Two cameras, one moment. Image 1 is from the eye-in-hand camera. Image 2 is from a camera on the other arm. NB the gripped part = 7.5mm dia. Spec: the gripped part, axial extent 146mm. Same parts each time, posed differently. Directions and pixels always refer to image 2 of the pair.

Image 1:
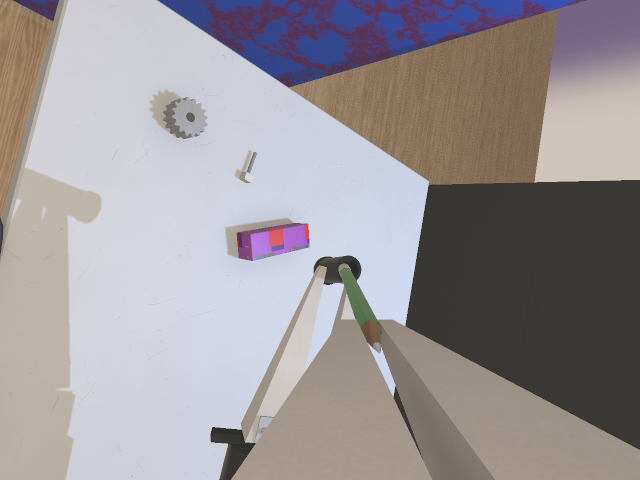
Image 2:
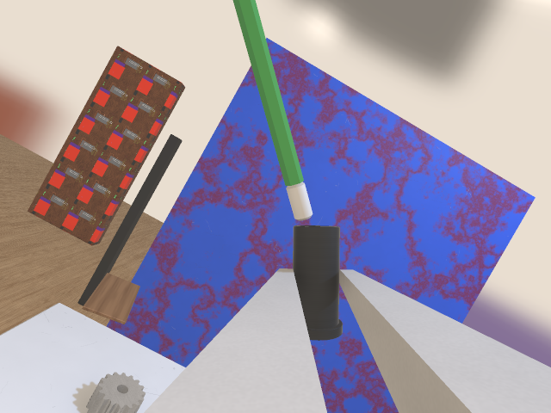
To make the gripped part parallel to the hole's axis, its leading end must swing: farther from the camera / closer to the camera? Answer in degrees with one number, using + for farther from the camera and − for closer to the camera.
-16

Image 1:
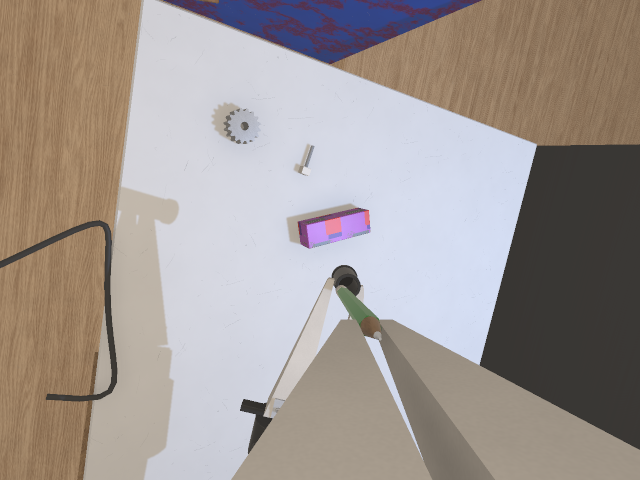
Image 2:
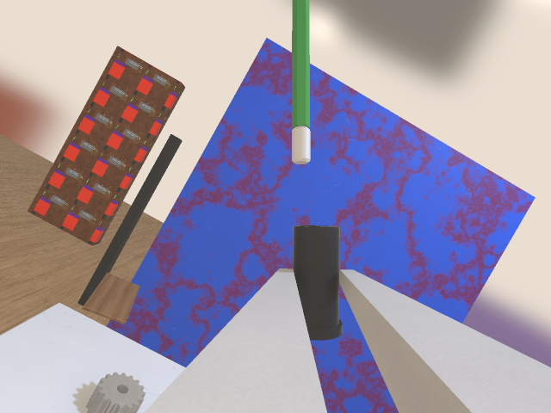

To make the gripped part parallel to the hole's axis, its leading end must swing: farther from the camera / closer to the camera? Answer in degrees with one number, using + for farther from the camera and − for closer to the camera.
6

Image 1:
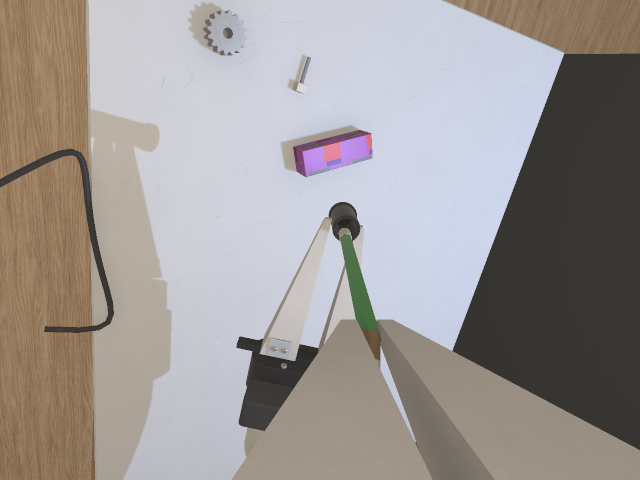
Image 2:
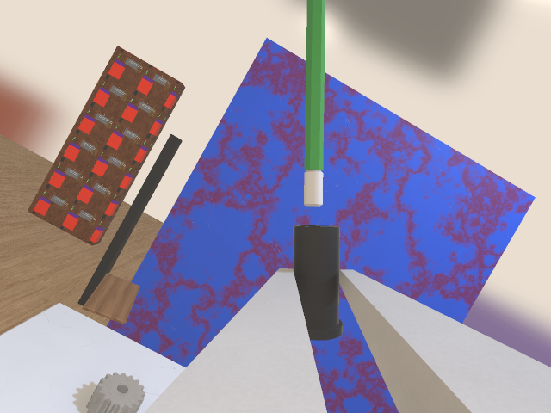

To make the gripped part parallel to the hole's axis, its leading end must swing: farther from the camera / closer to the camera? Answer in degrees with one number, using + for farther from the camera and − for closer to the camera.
0

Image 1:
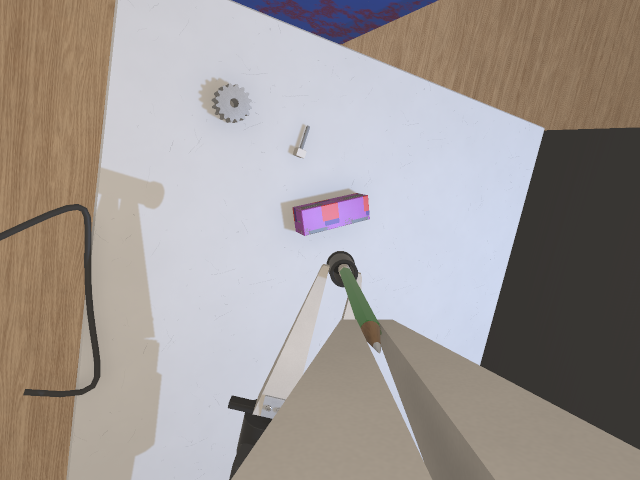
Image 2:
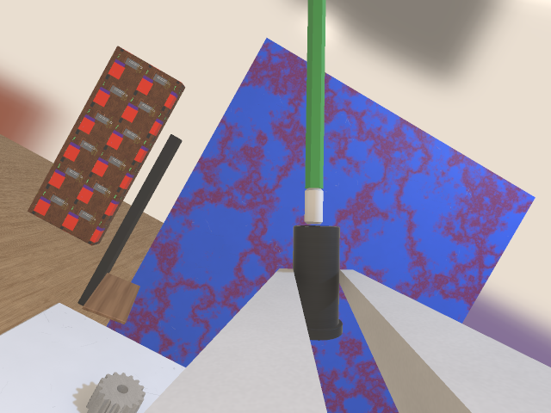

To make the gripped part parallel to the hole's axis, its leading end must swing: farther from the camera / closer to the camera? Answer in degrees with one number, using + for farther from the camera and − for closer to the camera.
0

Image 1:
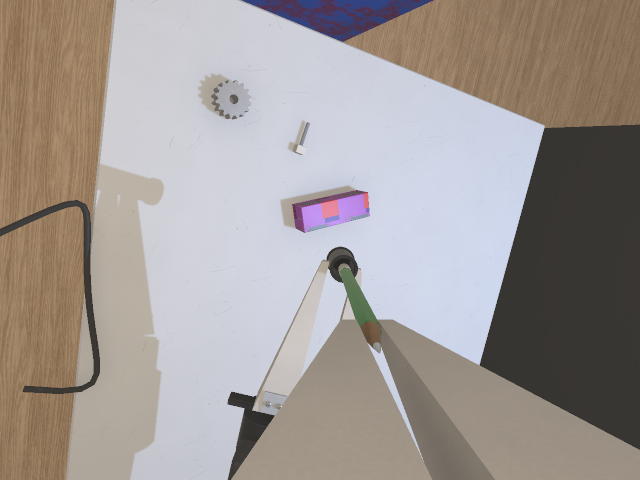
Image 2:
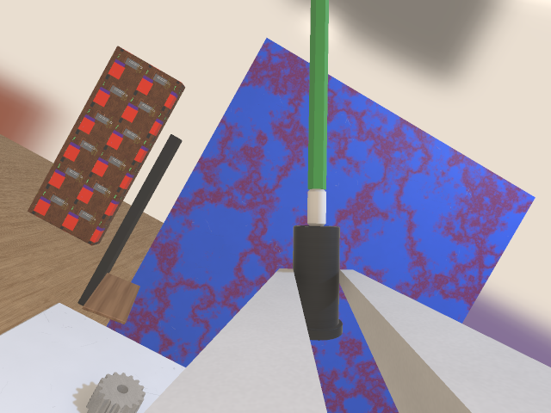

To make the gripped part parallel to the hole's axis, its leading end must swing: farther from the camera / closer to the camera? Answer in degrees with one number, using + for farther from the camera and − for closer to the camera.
0

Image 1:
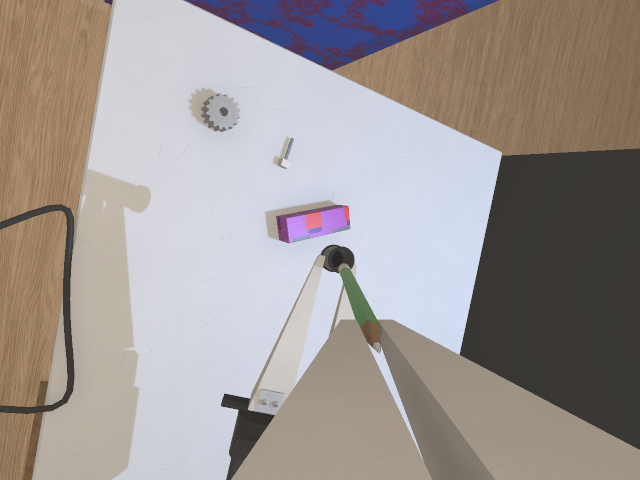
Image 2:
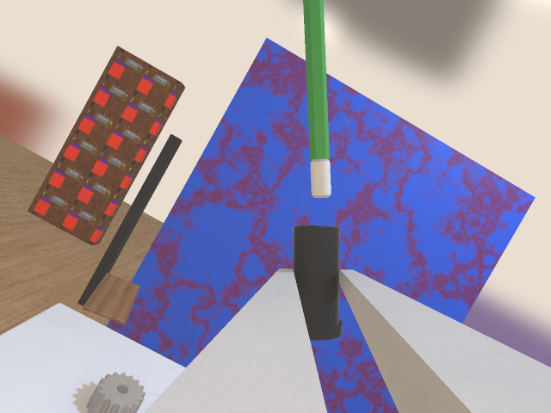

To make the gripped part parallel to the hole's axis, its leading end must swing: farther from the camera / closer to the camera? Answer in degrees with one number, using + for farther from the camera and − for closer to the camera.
-7
